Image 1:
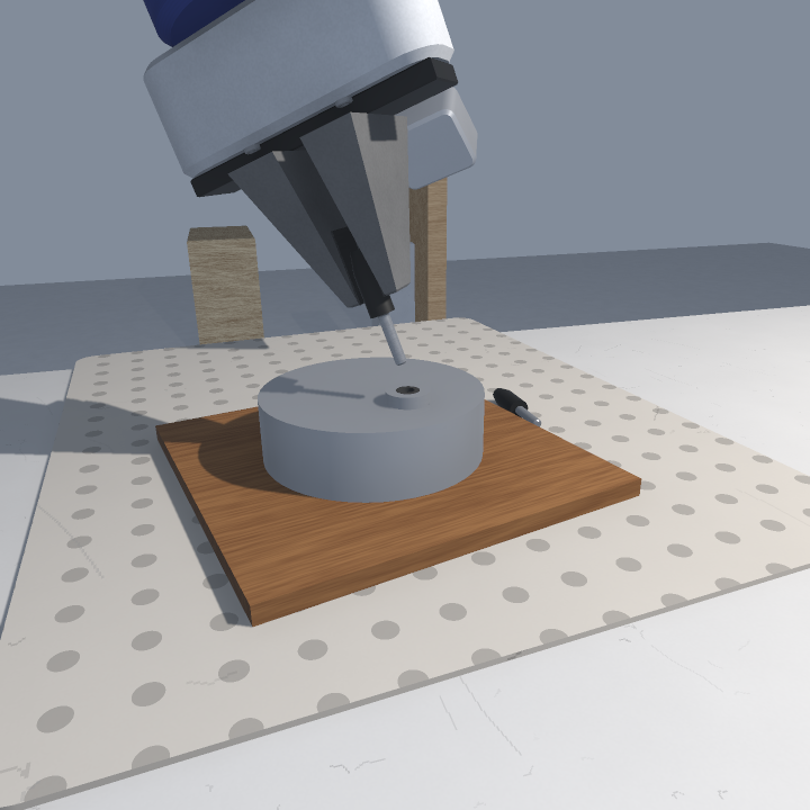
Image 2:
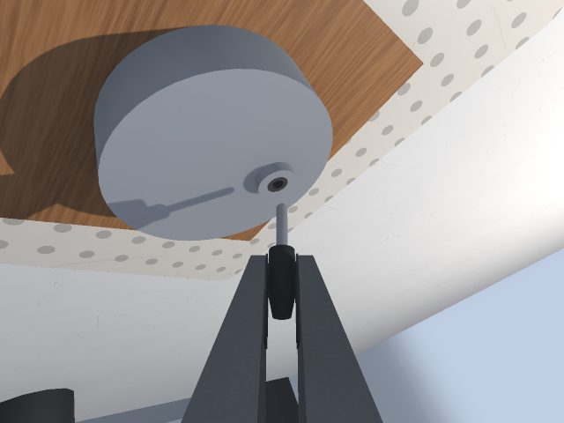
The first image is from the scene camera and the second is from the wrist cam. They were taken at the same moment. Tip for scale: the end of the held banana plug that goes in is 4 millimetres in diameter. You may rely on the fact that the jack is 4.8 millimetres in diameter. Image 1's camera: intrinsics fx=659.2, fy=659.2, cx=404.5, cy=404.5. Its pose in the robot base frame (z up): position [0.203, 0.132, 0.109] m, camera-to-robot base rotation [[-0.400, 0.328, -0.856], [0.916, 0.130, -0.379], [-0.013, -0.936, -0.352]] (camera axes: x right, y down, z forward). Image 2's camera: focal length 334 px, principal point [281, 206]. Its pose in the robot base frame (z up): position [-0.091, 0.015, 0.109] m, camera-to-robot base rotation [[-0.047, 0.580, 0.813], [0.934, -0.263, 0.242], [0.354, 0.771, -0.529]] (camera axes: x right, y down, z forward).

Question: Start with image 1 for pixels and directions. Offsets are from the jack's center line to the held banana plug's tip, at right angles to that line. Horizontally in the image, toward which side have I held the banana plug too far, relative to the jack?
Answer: The left.

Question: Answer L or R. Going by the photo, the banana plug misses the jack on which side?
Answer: L

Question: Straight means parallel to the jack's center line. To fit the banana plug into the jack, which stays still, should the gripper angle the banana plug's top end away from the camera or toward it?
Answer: Angle the top end 6 degrees toward the camera.

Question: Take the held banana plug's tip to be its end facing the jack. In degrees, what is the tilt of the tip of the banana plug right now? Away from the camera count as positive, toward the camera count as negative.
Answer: -6°

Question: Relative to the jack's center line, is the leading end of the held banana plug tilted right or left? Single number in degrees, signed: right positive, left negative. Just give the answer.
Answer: 20

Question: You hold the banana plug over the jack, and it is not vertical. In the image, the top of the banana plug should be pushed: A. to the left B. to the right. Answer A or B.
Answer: B
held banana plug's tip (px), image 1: [401, 363]
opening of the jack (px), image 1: [407, 390]
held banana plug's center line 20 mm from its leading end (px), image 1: [380, 308]
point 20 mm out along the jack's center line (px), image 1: [407, 333]
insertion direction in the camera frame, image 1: [0.01, 0.94, 0.35]
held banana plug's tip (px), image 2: [281, 205]
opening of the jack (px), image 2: [277, 184]
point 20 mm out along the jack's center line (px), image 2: [297, 226]
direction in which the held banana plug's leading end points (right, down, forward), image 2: [0.00, -0.84, 0.55]
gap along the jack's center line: 9 mm
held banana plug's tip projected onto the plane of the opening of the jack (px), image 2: [273, 186]
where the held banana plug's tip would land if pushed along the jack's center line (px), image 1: [402, 390]
